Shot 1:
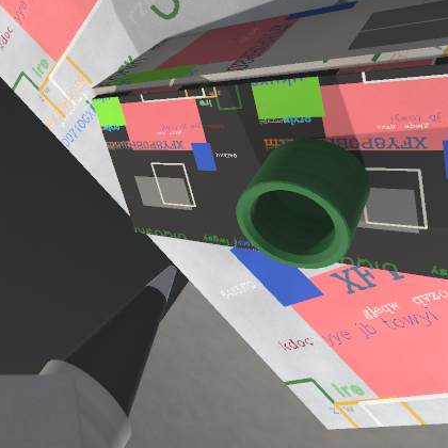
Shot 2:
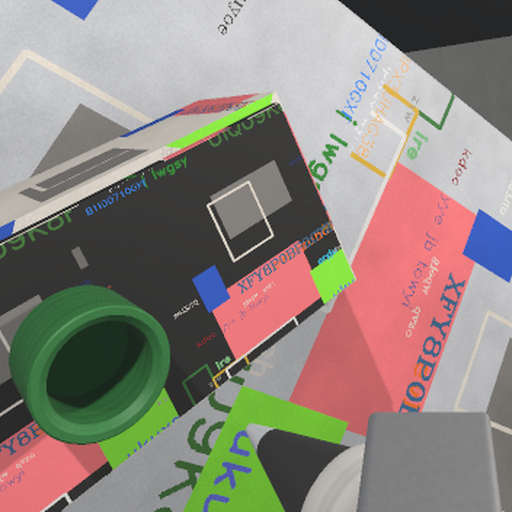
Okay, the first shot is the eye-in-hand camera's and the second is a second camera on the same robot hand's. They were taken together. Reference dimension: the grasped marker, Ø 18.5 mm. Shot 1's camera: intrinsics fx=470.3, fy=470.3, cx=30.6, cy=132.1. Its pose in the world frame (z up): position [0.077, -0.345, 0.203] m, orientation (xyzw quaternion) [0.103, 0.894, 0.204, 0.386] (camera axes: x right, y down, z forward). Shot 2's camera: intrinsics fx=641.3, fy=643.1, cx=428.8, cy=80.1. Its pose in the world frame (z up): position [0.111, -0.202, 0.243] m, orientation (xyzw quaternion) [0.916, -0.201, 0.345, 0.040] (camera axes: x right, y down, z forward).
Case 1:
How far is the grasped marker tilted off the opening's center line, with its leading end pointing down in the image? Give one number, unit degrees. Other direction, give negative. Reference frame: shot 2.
+1
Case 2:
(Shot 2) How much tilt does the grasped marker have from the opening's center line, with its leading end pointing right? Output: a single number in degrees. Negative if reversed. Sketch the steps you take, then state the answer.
Leading end at (250, 428)
30 mm back along its center line: (332, 495)
If it were straight, that would be at (339, 498)
The difference has a component of 6.6 px left
At about 6.29 px/mm, that's 6.6 / 6.29 = 1.0 mm
Its tail end leans asin(1.0 / 30) = 2° that way, so its leading end points right
Answer: +2
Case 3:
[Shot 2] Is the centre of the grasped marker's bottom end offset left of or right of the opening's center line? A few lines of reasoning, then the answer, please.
Leading end at (250, 428), opening at (104, 373)
Gap along the axis ≈ 35.7 mm
Pushed straight in, it lands at (181, 374)
Its miss has a component of 80.1 px right
Scale that way ≈ 4.93 px/mm
Offset = 80.1 / 4.93 = 16.2 mm
Answer: right
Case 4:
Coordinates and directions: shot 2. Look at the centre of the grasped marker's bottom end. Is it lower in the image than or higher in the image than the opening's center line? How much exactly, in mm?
lower, 3.8 mm
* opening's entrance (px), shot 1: (288, 226)
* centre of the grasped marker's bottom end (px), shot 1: (172, 268)
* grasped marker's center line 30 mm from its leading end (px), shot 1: (104, 371)
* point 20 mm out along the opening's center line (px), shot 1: (262, 274)
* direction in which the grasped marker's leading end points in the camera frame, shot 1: [0.62, -0.48, 0.62]
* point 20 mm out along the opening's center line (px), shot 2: (132, 403)
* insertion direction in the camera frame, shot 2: [-0.65, 0.07, 0.76]
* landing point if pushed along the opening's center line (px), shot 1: (231, 188)
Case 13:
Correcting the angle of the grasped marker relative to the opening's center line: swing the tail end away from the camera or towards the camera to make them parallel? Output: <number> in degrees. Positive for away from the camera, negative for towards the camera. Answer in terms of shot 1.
-1
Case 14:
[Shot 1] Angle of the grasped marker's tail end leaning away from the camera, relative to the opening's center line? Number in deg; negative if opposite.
+1
